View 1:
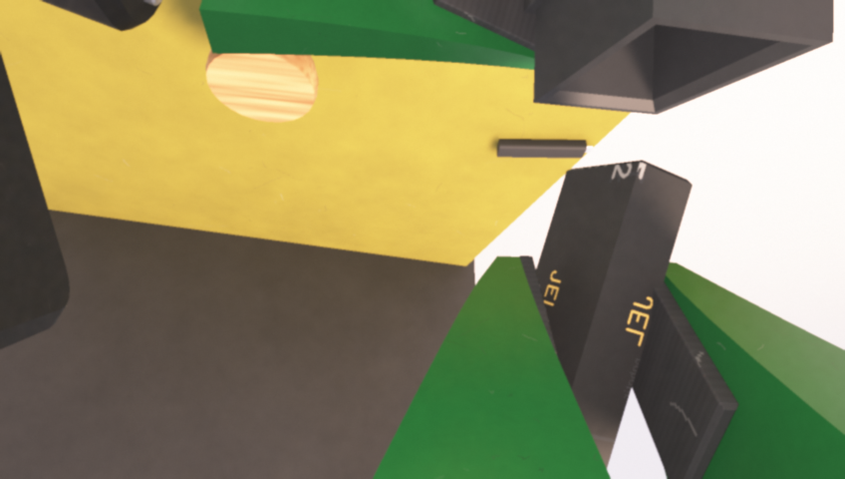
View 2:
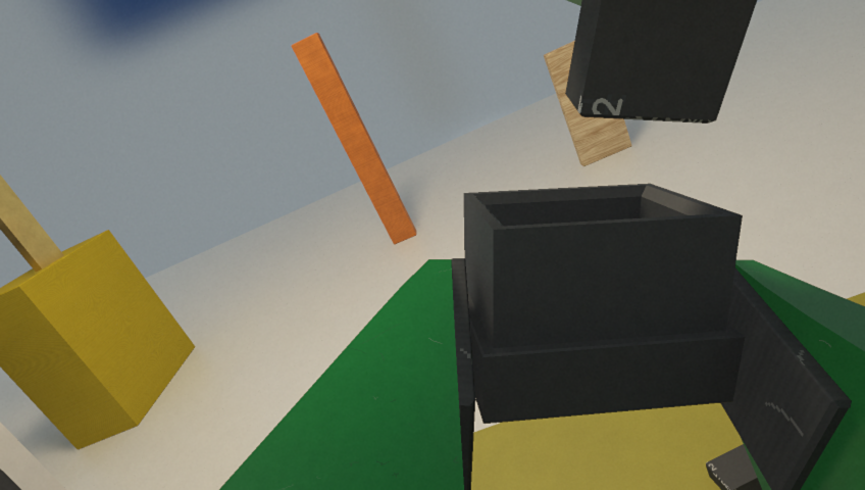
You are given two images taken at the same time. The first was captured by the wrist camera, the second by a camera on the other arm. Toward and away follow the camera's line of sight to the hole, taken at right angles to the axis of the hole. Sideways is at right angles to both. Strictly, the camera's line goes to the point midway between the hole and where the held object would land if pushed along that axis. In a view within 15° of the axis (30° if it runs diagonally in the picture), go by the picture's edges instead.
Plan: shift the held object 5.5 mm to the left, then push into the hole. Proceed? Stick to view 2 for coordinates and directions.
Not yet. Swing the held object's rear end 9° to the left and 13° away from the viewer, pivoting on its tip. Twist it 7° anticlockwise, as seen from its rear end. Then make that move, and guide it straight in.
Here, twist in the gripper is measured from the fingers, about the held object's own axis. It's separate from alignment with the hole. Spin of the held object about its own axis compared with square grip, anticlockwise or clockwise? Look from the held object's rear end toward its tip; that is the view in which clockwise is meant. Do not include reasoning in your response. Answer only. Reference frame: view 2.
clockwise
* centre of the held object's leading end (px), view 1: [625, 173]
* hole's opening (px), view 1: [655, 78]
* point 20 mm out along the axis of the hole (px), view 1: [651, 231]
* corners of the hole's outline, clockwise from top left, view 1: [556, 99], [659, 31], [790, 49], [652, 109]
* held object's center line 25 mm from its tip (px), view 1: [573, 343]
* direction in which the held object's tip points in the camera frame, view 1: [0.30, -0.95, 0.03]
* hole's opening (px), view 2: [584, 202]
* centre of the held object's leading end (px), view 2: [635, 111]
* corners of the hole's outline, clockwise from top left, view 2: [484, 195], [642, 187], [707, 211], [510, 222]
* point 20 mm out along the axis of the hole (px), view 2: [593, 40]
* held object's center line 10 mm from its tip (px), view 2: [656, 26]
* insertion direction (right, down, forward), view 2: [0.03, 0.96, 0.29]
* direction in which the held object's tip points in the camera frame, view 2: [-0.05, 0.85, 0.52]
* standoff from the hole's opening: 11.5 mm
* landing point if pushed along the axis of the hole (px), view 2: [628, 200]
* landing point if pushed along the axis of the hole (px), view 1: [627, 91]
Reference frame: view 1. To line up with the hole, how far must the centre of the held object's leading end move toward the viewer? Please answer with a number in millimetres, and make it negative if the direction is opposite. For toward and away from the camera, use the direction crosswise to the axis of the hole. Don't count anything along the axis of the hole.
4.7
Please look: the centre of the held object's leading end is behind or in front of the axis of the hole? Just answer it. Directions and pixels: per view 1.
behind
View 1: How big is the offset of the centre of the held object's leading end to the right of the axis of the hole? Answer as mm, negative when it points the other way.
-3.5
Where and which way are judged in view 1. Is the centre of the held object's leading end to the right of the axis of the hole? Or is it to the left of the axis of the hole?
left
